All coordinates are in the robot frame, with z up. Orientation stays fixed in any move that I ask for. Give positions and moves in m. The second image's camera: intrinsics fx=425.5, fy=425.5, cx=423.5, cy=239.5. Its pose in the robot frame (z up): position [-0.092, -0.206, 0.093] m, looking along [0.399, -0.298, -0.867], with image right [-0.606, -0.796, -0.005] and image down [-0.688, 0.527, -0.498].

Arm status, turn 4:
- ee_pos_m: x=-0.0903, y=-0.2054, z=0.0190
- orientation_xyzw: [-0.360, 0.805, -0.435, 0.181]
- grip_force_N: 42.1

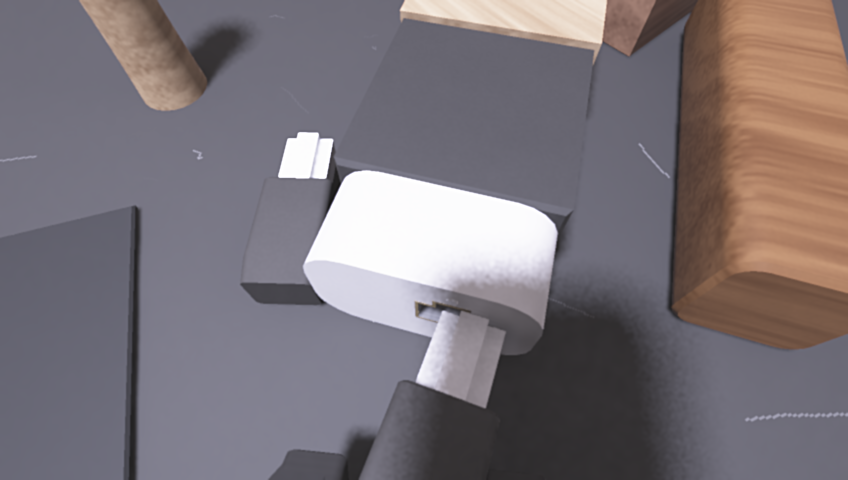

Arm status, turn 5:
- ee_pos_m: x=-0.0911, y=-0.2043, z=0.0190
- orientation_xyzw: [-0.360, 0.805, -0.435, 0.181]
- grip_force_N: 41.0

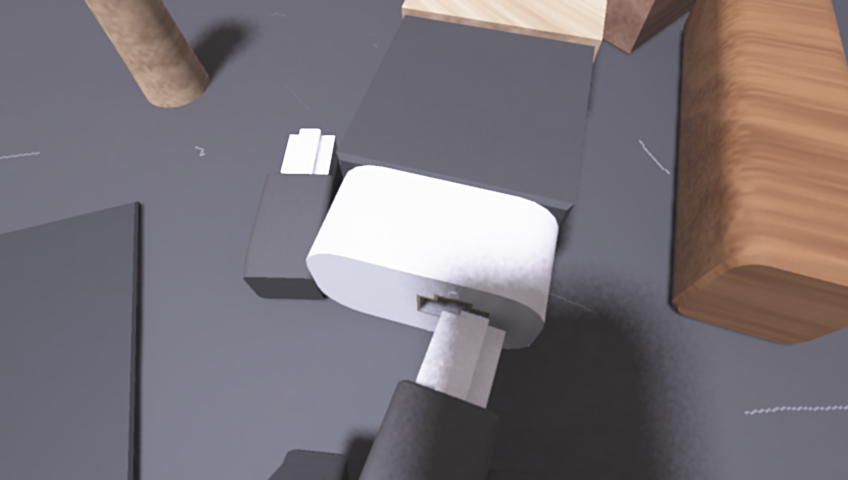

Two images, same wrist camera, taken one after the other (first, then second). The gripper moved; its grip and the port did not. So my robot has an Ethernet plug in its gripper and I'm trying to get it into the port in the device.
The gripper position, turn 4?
x=-0.0903, y=-0.2054, z=0.0190
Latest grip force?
41.0 N
